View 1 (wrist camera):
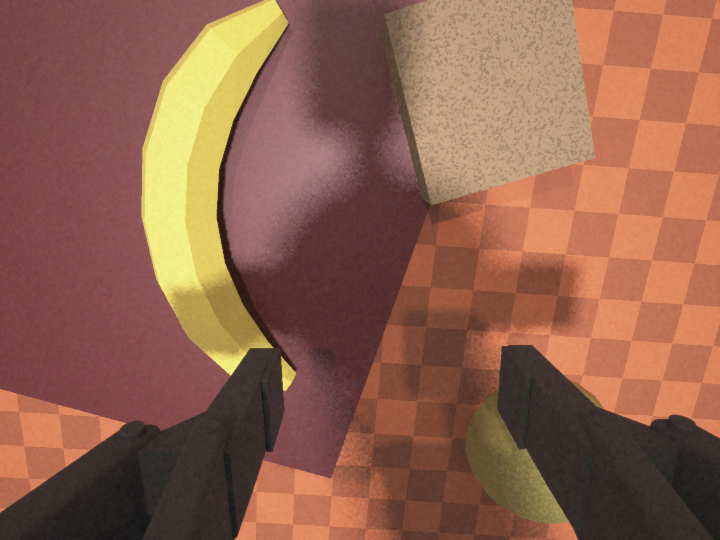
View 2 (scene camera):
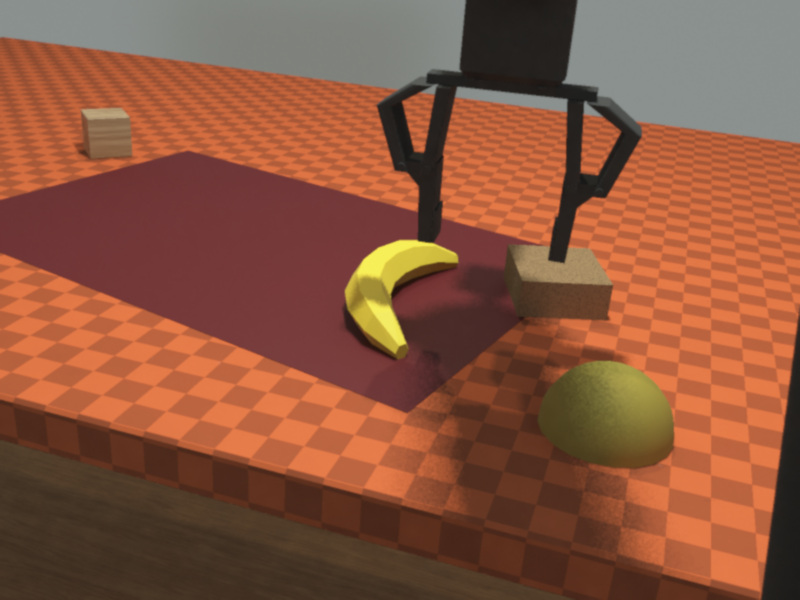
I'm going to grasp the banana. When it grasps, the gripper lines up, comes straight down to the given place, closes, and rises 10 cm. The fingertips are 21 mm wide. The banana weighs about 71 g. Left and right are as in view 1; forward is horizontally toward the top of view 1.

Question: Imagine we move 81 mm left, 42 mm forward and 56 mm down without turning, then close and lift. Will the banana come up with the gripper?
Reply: Yes
